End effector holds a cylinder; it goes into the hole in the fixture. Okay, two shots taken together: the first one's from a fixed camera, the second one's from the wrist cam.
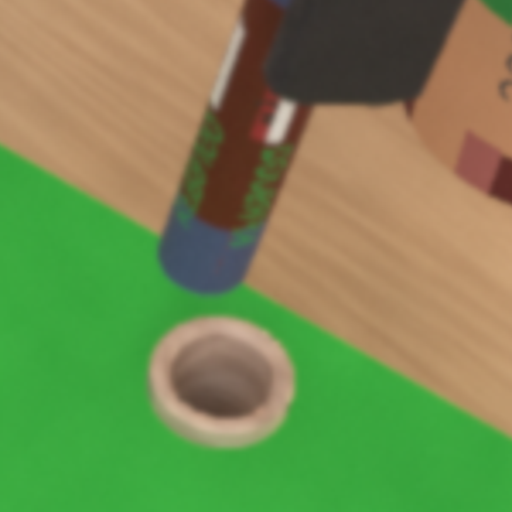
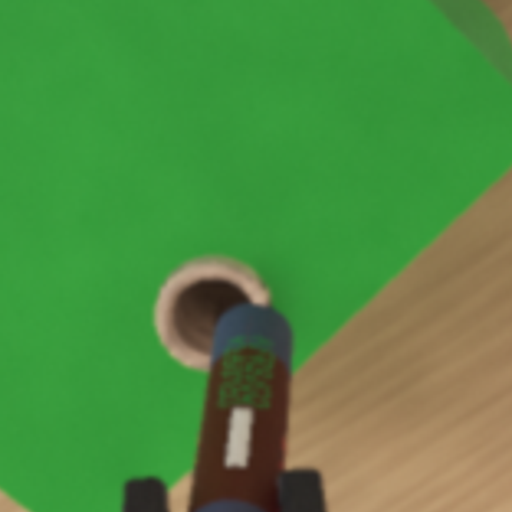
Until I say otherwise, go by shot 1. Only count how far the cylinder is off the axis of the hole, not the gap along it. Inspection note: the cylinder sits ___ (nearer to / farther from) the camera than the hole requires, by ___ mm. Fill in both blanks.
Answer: Farther from, 3.8 mm
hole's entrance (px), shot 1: (222, 372)
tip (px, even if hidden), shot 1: (200, 264)
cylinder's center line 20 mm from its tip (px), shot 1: (253, 123)
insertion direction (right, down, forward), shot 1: [-0.02, 0.52, 0.85]
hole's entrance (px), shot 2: (213, 320)
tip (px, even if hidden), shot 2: (254, 334)
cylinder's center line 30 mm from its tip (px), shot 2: (237, 488)
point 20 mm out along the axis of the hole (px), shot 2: (202, 395)
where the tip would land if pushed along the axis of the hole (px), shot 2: (257, 298)
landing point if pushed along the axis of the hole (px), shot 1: (184, 331)
